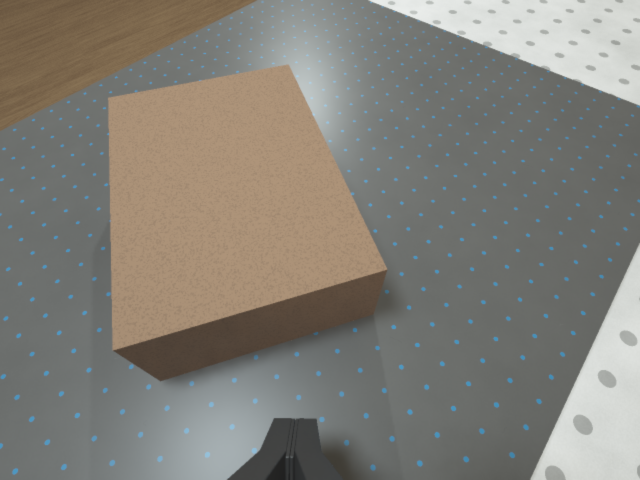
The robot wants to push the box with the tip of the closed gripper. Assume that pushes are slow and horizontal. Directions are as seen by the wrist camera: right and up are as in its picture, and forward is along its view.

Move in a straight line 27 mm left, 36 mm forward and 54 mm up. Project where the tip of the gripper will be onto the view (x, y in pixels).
(243, 287)

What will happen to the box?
It slides along with almost no turn.

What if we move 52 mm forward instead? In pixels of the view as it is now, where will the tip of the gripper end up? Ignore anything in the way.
(301, 388)
